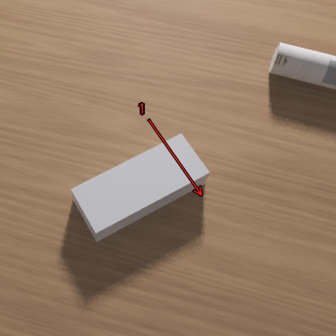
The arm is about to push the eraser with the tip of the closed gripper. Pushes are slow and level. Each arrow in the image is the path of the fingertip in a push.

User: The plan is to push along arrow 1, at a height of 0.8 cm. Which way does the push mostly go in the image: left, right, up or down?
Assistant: down

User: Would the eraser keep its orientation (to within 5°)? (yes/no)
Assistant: no
